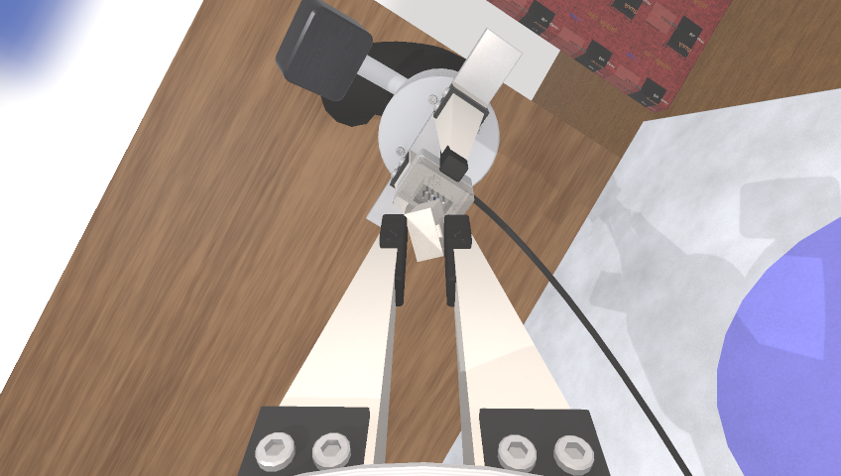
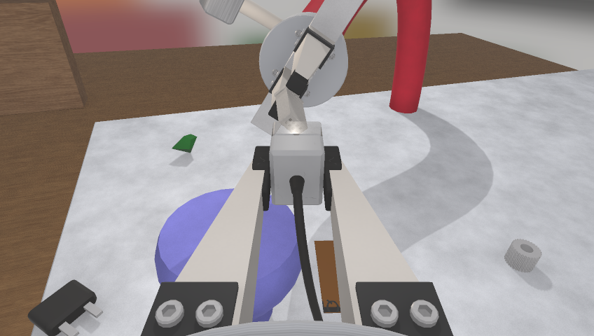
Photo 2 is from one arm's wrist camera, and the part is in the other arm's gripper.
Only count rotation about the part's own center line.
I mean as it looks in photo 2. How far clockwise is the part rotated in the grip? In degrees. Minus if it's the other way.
16
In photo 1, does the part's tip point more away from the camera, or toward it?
Away
